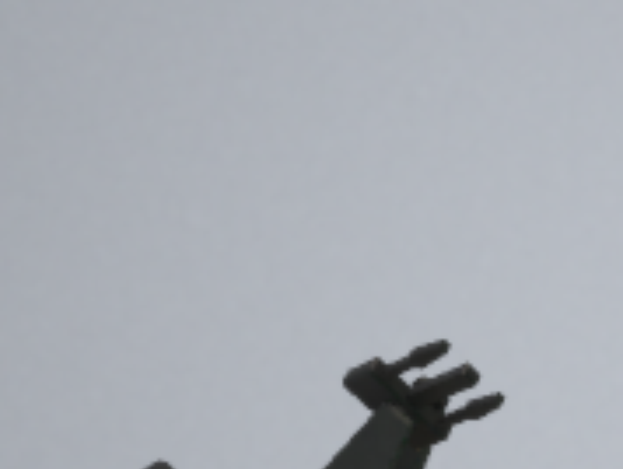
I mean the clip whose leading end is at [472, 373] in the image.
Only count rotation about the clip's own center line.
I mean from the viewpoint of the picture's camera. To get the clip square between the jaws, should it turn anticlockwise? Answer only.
No
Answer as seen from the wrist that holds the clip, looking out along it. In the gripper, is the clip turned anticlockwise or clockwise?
Clockwise
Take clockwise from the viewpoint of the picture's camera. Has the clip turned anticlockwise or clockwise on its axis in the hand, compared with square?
Anticlockwise
